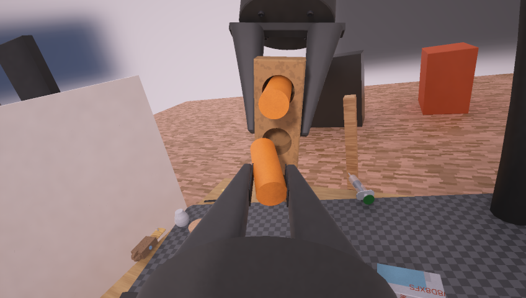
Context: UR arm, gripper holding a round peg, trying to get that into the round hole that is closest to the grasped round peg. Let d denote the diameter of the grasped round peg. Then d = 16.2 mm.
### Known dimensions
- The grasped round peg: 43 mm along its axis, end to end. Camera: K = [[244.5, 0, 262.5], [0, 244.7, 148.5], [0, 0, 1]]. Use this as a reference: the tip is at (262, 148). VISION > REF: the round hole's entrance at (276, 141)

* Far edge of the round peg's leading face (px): (259, 158)
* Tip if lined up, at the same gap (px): (275, 149)
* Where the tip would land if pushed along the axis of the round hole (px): (264, 141)
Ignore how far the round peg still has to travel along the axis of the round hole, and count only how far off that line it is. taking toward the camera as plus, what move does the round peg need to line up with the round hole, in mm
+1.8 mm
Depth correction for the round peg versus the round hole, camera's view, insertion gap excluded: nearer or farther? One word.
nearer
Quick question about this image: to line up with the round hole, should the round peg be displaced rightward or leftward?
It should be displaced rightward.
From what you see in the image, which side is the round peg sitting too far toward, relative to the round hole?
The left
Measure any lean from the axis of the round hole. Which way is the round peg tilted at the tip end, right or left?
Left
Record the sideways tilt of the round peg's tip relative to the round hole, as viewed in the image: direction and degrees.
Left, 16°
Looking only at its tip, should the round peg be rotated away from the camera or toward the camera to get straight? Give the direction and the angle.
Away from the camera, 3°
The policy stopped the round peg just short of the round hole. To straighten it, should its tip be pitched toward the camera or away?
Its tip should be pitched away from the camera.
